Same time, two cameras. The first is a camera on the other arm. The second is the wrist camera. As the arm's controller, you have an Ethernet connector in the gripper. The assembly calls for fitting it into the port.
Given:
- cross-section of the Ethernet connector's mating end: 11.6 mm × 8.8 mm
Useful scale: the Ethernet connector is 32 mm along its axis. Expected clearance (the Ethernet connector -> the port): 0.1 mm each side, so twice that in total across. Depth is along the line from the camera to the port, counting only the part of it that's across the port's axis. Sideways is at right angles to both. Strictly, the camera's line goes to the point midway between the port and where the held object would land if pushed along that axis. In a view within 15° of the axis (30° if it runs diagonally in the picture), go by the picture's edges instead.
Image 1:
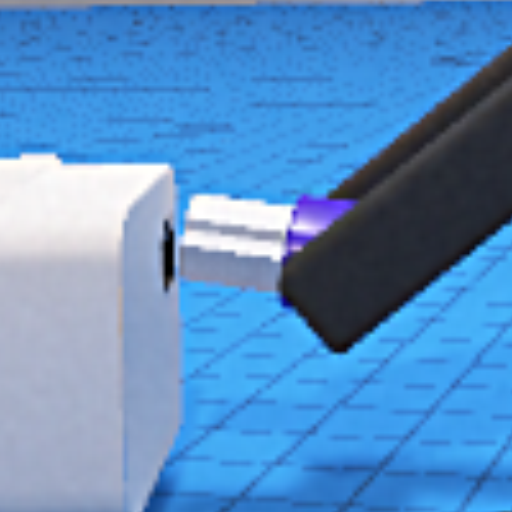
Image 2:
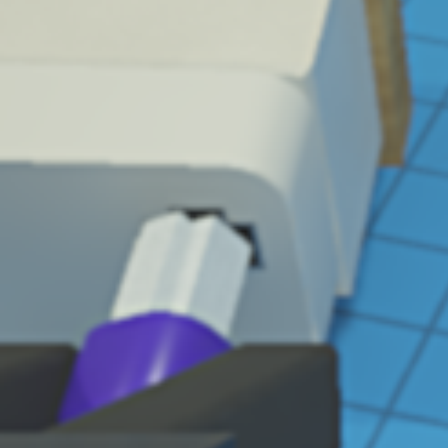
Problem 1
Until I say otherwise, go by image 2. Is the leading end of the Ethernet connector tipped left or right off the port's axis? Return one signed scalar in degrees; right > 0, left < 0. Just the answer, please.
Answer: 0

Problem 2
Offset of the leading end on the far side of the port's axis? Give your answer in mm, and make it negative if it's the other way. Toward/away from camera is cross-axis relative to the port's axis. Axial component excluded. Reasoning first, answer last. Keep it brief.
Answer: Image 2: leading end at (195, 241), port at (205, 244)
Image 1: leading end at (188, 235), port at (168, 259)
Let g be the gap along the axis, d the offset away from image 2's camera, and s the offset to the right in image 2
s ≈ -1.2 mm
In image 2 it looks 0.0 mm out along the axis: 0.72 g + 0.69 d = 0.0
In image 1 it looks -3.4 mm across the axis (down is positive): 0.98 d + 0.17 s = -3.4
Solving: g = 3.1 mm, d = -3.3 mm
So: -3.3

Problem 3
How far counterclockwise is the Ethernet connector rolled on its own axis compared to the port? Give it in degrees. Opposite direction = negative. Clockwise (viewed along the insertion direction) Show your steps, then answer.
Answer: Across its leading end, its midline runs from (169, 221) to (219, 261)
Matched to the port, that would run from (186, 219) to (202, 263)
So it's rolled about 29° counterclockwise
So: 29

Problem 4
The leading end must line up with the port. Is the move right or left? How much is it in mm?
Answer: Right, 1.2 mm

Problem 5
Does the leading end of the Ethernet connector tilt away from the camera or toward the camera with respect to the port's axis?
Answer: Toward

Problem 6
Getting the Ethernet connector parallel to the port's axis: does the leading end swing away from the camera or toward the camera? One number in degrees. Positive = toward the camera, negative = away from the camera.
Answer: -10

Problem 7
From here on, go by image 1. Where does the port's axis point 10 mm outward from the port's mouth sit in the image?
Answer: (236, 258)

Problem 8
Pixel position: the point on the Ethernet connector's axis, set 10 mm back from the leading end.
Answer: (255, 245)

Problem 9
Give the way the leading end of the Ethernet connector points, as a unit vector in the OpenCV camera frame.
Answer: [-0.99, -0.13, 0.10]

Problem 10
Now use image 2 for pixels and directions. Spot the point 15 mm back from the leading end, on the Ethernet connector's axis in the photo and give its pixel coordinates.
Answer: (163, 345)

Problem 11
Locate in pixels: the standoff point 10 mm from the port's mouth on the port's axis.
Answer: (187, 303)

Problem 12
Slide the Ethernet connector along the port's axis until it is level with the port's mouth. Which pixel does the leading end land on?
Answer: (200, 224)

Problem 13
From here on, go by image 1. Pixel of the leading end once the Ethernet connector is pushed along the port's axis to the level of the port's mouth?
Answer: (167, 236)

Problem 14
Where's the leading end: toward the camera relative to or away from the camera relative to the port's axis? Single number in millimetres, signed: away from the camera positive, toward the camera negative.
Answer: -0.6
